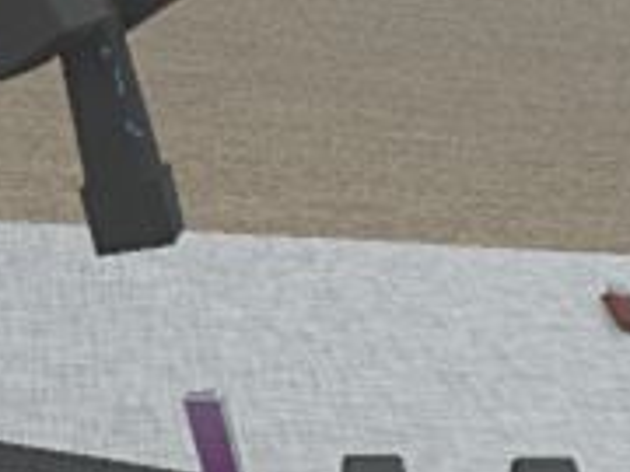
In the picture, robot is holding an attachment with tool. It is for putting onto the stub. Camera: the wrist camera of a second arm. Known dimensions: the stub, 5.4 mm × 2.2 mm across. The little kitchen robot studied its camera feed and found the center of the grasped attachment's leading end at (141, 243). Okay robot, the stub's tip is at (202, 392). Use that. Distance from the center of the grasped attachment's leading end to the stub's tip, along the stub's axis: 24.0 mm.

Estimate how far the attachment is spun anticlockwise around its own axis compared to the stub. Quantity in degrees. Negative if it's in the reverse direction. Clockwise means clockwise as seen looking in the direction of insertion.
11
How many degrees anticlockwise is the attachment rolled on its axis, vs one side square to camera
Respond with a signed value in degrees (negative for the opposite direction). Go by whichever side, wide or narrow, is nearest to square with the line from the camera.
-18
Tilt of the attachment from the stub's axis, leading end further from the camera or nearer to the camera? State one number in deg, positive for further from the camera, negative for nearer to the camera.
-3
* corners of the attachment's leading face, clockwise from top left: (110, 240), (186, 228), (175, 246), (95, 258)
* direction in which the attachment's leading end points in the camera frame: [0.20, 0.91, 0.37]
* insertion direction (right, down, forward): [0.22, 0.89, 0.41]
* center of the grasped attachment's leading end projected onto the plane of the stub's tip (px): (187, 408)
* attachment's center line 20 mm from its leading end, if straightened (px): (97, 82)
